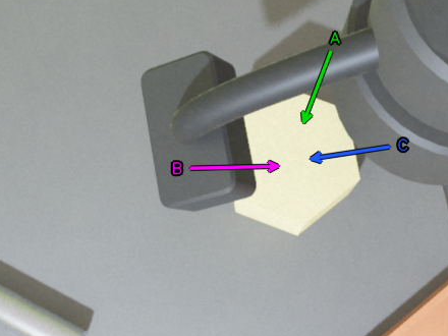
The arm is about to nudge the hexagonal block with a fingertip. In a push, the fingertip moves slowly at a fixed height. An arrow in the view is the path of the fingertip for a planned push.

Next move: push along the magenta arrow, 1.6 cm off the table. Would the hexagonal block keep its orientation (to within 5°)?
Yes.
